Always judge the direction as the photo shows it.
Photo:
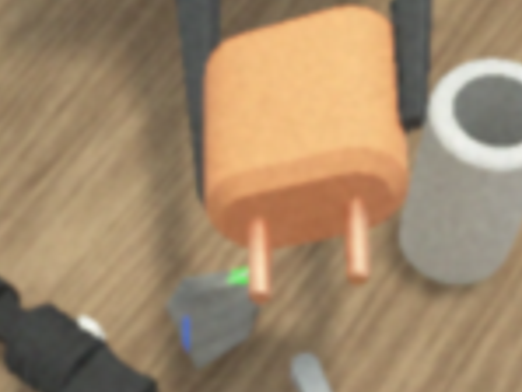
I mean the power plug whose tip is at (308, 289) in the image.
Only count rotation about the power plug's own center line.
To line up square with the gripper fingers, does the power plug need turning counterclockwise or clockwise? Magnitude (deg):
counterclockwise, 12°
